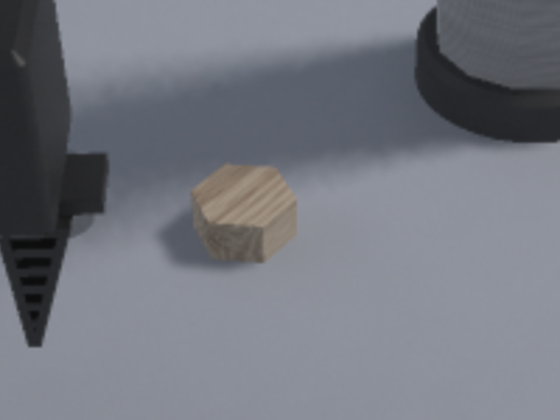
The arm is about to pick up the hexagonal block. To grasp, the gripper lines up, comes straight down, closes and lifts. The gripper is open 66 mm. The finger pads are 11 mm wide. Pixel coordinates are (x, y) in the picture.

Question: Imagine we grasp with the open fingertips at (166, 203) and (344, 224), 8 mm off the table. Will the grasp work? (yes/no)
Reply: yes
